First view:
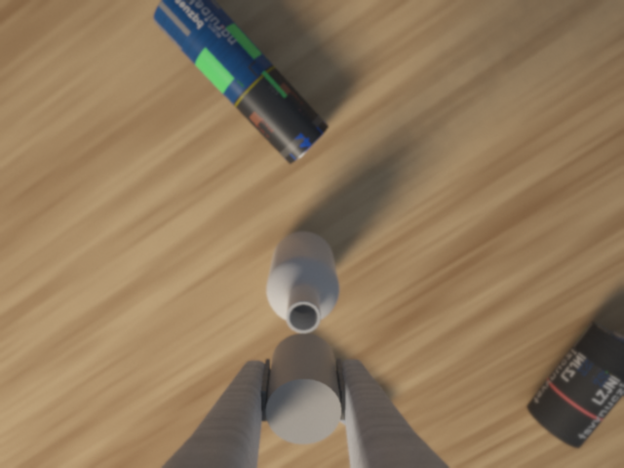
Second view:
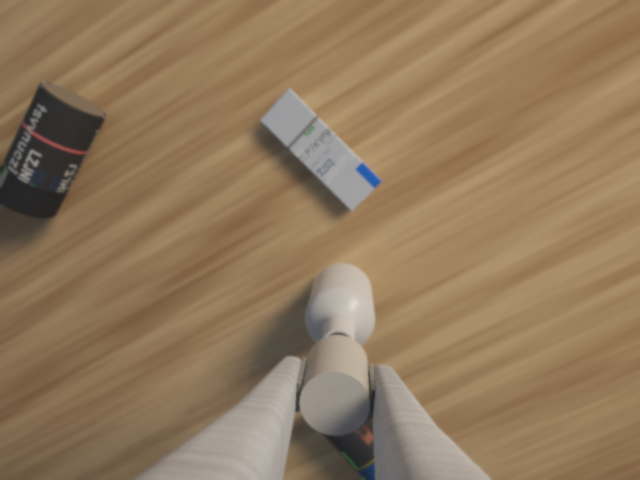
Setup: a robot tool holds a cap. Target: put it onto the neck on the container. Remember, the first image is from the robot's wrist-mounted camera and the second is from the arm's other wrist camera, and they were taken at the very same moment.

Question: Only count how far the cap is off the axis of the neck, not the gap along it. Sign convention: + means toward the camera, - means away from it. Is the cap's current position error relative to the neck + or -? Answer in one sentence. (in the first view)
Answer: The error is -.
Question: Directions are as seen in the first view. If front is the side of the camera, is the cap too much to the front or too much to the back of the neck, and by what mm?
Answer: Too much to the back, 4 mm.
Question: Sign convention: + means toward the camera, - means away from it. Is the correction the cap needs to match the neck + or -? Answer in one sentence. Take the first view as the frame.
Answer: The correction is +.
